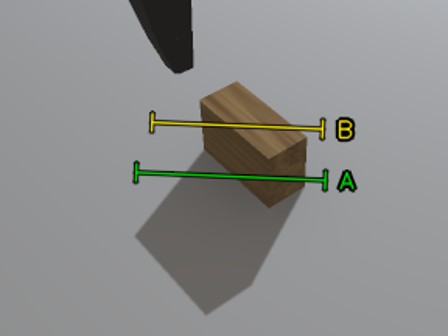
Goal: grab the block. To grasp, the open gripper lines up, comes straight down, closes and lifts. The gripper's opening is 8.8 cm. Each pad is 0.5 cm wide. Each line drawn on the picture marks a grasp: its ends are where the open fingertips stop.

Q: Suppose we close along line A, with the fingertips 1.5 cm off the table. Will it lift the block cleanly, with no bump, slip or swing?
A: No.
